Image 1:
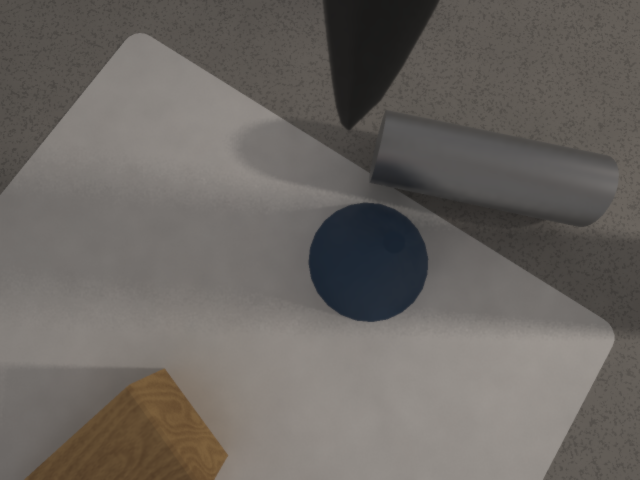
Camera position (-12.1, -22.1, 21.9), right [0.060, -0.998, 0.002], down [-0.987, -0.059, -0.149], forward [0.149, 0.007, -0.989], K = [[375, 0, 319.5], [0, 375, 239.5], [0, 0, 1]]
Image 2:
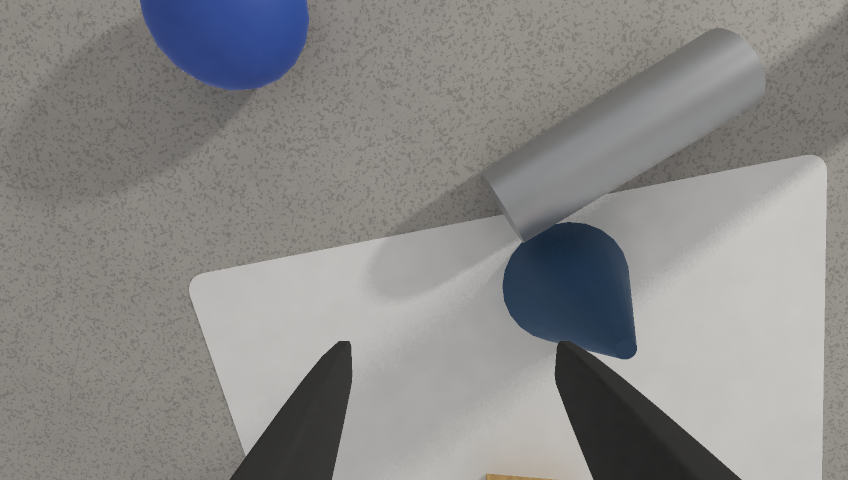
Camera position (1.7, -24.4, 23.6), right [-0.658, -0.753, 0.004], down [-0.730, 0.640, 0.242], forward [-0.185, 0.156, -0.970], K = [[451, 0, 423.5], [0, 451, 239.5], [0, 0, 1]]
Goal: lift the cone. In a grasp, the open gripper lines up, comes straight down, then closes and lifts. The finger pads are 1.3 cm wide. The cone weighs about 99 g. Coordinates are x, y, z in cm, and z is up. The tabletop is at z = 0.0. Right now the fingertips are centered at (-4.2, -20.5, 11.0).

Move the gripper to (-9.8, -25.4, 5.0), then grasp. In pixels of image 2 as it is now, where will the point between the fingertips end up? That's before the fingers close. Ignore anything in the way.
(609, 314)

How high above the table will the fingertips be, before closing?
5.0 cm

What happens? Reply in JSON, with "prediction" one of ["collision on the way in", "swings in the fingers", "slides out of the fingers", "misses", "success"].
{"prediction": "success"}

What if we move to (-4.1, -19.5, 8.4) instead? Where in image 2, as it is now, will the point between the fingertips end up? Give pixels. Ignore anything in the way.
(425, 341)

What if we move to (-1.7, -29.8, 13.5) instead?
(716, 79)

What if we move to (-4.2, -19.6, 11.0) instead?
(430, 378)

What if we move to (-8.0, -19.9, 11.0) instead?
(515, 451)
